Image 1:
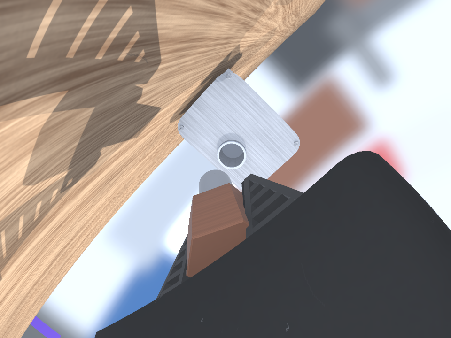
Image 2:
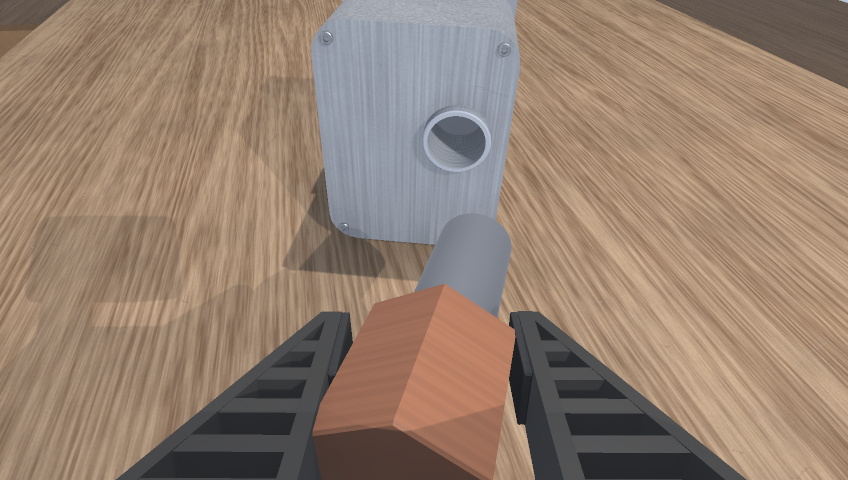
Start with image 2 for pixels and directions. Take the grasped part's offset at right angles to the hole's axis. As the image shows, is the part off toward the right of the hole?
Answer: Yes
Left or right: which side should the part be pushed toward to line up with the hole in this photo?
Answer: left
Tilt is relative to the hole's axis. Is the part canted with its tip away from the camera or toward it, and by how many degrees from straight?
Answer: Tip away from the camera, 6°
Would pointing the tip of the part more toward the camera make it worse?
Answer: No
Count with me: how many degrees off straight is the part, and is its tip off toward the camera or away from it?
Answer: 6 degrees, away from the camera.
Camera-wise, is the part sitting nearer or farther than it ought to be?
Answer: farther
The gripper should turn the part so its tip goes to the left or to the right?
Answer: So the tip goes to the left.
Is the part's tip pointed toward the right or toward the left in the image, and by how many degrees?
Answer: Toward the right, 9°
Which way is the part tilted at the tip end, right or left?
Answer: Right
